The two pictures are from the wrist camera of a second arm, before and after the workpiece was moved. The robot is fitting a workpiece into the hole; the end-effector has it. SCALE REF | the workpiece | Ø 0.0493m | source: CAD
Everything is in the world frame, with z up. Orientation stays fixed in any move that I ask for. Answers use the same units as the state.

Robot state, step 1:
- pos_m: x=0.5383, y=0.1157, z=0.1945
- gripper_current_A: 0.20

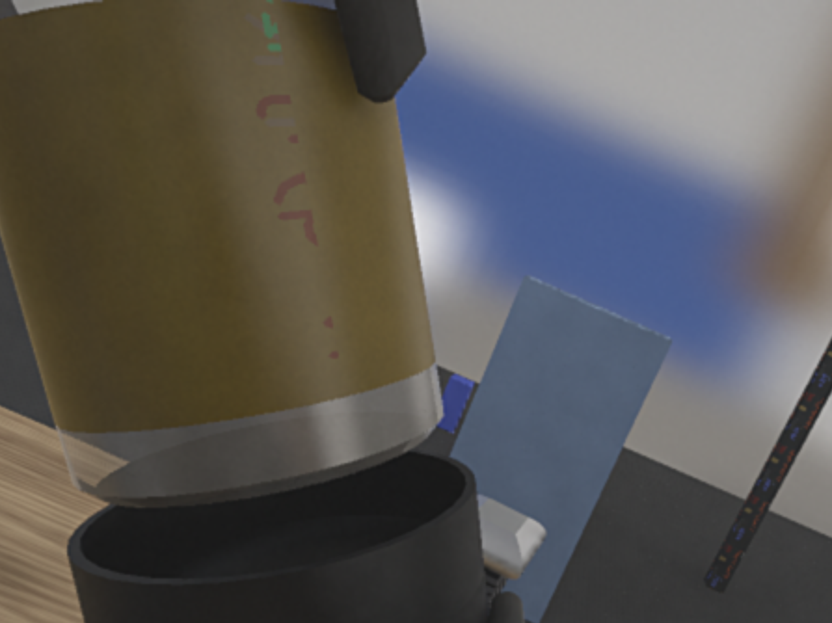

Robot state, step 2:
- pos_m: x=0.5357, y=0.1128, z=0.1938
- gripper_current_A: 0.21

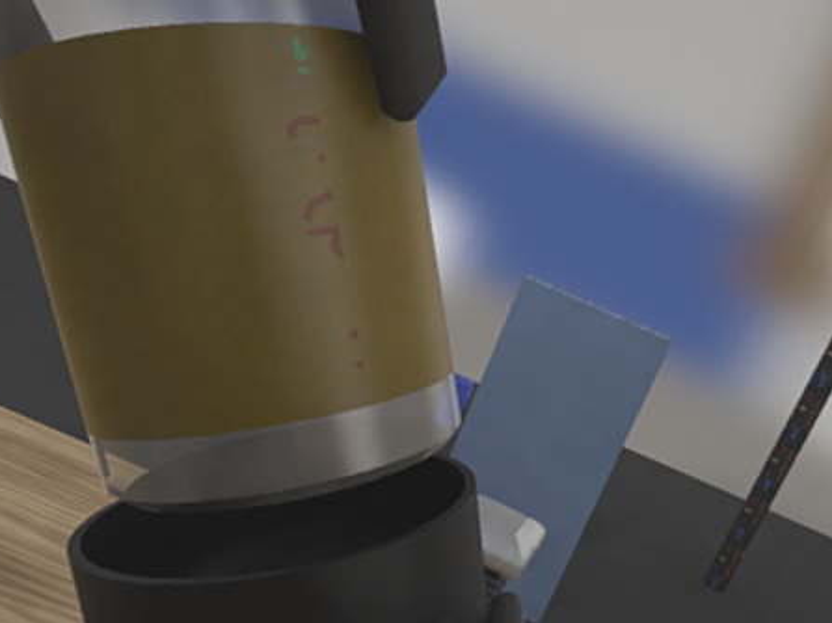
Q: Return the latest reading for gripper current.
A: 0.21 A
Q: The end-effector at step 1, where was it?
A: x=0.5383, y=0.1157, z=0.1945
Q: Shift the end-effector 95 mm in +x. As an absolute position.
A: x=0.6307, y=0.1128, z=0.1938
